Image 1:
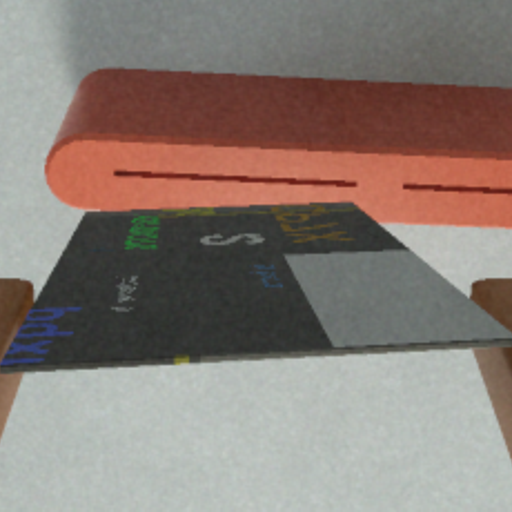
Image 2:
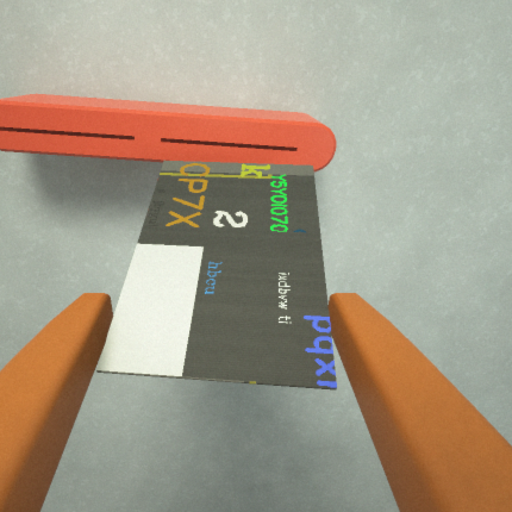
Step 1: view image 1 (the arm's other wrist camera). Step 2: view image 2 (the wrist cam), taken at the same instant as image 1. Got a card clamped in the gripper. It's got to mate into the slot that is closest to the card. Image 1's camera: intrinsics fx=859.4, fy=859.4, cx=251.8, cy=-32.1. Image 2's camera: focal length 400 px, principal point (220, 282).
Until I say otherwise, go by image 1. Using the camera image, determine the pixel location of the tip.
(220, 208)
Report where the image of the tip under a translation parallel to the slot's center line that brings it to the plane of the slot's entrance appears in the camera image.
(221, 164)
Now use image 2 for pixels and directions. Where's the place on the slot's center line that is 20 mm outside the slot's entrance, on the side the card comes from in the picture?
(228, 154)
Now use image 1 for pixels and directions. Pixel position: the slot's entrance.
(236, 178)
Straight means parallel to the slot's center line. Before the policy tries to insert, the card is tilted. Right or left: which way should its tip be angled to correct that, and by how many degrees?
Right, 3.7 degrees
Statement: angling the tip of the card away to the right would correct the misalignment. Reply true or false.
true
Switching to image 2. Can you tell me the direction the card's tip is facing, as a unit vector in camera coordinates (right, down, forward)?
[0.09, -0.76, 0.65]
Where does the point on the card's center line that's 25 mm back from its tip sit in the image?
(232, 207)
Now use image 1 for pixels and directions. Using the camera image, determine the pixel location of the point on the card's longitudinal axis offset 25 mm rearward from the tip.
(228, 234)
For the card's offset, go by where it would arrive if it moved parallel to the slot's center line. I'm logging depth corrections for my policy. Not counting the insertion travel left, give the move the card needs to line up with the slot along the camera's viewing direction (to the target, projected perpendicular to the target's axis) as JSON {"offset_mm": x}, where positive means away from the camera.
{"offset_mm": 3}
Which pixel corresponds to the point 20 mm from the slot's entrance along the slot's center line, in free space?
(236, 228)
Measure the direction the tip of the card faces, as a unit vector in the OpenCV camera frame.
[-0.09, 0.10, 0.99]
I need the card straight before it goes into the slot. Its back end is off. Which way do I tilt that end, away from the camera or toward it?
Away from the camera.
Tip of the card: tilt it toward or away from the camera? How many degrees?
Toward, 20.9°
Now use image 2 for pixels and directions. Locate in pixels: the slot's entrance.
(229, 144)
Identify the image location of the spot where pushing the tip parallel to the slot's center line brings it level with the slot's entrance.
(236, 153)
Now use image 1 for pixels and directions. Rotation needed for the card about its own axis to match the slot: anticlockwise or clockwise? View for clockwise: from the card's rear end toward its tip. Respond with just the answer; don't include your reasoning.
clockwise
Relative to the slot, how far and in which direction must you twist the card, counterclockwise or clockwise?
Twist it 3.6° clockwise.
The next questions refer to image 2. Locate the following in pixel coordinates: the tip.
(237, 163)
